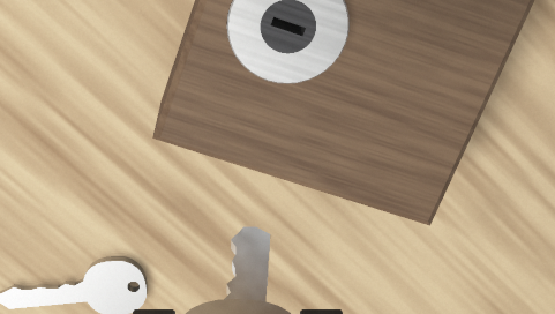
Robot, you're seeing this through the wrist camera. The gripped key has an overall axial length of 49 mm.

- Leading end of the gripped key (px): [250, 231]
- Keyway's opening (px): [288, 26]
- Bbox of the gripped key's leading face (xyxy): [244, 226, 256, 235]
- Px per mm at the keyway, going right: 3.9
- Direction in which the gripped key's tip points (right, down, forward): [0.07, -0.30, 0.95]
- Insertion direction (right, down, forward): [0.00, -0.32, 0.95]
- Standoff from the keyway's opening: 58.0 mm
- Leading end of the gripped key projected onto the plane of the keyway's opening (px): [247, 125]
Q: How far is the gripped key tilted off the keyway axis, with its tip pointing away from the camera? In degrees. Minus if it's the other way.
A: 2
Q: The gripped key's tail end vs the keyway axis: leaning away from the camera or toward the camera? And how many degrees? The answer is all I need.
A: Toward, 2°
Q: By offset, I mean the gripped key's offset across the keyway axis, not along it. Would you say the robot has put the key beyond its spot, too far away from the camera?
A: Yes
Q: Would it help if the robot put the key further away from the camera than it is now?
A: No
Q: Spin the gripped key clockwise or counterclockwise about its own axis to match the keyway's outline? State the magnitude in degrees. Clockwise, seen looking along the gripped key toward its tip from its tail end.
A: Clockwise, 19°
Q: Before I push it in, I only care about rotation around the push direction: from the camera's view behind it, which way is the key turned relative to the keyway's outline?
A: Counterclockwise
